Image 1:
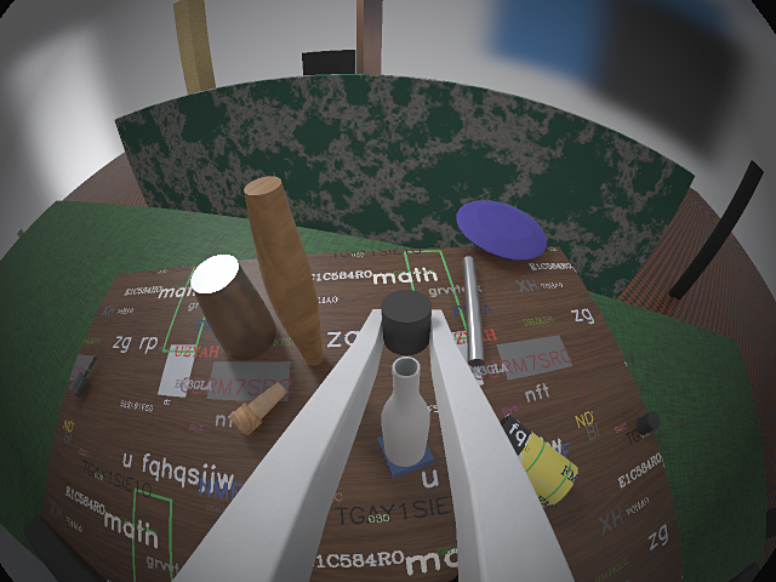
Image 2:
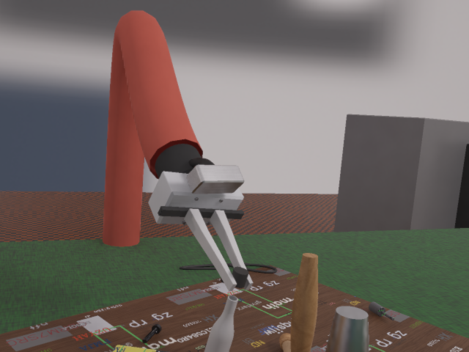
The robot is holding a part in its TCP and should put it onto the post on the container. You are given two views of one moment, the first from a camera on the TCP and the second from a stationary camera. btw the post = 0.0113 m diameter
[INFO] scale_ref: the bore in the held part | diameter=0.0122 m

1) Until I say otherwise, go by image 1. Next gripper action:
It's lined up and straight, so push it straight on.
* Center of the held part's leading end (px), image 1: [406, 338]
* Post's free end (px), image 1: [406, 366]
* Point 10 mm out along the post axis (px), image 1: [406, 350]
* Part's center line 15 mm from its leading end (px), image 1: [406, 306]
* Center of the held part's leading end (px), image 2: [237, 284]
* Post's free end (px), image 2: [233, 298]
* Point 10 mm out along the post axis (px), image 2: [235, 289]
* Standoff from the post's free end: 16.8 mm
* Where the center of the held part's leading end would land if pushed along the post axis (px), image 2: [232, 297]
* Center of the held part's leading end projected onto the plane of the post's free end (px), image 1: [406, 367]
